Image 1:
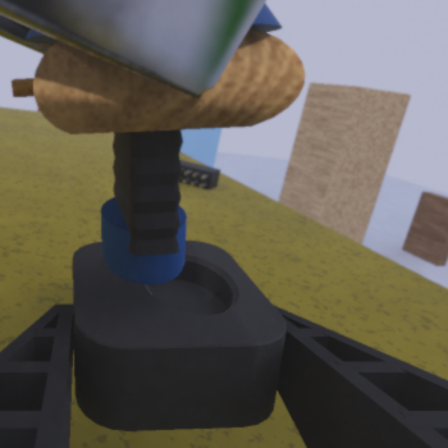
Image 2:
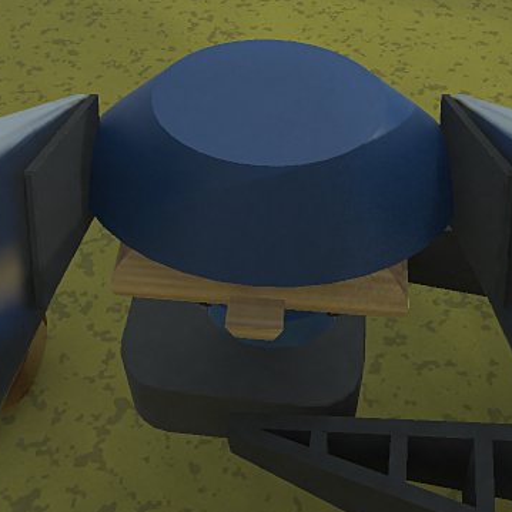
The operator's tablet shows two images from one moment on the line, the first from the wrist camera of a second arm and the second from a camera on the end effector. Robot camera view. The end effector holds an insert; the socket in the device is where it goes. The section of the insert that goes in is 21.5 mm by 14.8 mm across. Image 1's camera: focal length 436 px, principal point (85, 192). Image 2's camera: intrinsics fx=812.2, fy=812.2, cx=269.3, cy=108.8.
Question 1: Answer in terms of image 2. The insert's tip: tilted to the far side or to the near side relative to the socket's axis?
far side
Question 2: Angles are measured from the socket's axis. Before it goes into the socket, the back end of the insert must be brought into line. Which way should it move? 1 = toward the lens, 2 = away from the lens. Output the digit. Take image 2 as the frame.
2
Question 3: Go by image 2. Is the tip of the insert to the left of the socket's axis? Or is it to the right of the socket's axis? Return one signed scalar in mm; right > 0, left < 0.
3.4
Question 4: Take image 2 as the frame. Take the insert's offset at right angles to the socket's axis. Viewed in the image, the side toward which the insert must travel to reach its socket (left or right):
Left
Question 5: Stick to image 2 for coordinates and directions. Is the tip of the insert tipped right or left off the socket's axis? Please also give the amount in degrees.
0 degrees
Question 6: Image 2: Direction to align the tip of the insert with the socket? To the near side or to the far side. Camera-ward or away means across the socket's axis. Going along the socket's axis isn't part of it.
far side
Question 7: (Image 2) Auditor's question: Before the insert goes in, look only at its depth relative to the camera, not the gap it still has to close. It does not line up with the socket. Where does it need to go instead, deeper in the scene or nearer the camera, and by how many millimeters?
Deeper in the scene, 11.0 mm
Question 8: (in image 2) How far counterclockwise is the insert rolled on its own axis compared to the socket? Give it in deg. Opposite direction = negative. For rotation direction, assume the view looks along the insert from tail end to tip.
1
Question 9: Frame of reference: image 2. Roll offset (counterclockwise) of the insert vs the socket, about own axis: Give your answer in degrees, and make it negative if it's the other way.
1
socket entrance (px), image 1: (188, 280)
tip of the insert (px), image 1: (142, 257)
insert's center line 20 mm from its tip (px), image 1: (142, 150)
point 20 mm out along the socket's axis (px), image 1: (195, 184)
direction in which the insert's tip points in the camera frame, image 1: [0.03, 0.96, 0.29]
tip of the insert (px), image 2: (271, 308)
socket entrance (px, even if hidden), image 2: (251, 277)
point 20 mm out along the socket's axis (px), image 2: (248, 209)
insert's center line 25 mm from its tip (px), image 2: (270, 220)
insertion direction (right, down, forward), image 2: [0.00, 0.71, 0.71]
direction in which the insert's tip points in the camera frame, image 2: [0.01, 0.68, 0.73]
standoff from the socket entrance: 7.4 mm
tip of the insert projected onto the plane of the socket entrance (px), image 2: (271, 331)
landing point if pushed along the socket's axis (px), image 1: (140, 293)
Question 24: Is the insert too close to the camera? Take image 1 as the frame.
Yes.
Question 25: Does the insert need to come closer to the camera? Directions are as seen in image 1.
No.
